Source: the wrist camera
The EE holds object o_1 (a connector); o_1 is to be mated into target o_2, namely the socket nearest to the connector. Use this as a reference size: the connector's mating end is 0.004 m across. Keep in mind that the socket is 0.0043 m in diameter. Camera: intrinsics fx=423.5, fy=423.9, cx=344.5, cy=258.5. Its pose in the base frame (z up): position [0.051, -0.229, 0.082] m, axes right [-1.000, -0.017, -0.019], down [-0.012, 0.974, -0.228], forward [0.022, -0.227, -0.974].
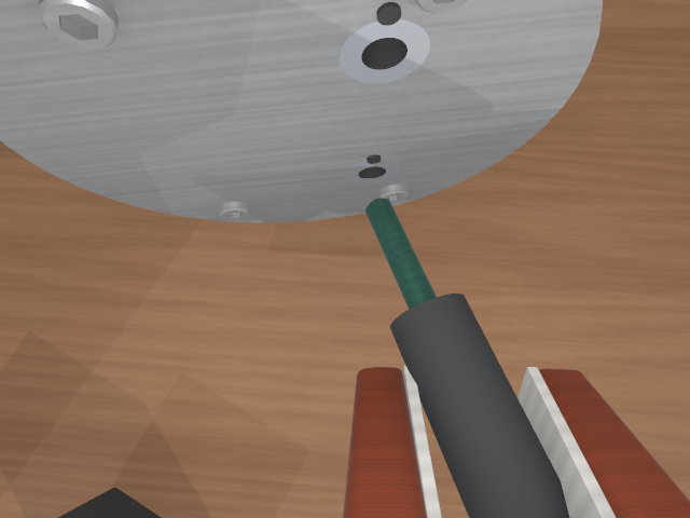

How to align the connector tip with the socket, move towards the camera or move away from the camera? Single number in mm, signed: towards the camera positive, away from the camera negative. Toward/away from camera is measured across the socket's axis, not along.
-1
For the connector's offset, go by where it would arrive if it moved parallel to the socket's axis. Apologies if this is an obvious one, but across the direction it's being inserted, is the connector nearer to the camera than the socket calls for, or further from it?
nearer
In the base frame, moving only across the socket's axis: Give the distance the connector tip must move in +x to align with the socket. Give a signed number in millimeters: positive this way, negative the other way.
0
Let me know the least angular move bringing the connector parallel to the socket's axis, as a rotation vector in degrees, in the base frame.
[-13, -2, -14]
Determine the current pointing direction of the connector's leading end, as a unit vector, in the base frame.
[0.35, -0.91, -0.23]
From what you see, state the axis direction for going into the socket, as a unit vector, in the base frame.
[0.12, -0.99, 0.00]
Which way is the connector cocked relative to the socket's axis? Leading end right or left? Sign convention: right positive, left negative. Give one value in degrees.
-15
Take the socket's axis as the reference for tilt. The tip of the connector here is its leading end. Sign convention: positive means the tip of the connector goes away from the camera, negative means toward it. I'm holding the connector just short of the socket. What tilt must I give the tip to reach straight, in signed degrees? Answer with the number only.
-12
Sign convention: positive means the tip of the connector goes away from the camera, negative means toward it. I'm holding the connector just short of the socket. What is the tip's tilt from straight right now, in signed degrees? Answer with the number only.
12
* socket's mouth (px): (372, 172)
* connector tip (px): (376, 204)
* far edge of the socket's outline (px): (372, 178)
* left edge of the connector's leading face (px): (367, 207)
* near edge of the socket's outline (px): (371, 166)
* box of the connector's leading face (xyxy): [367, 198, 385, 210]
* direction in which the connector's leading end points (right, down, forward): [-0.33, -0.84, 0.44]
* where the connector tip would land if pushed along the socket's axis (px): (372, 169)
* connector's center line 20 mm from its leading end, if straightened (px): (394, 341)
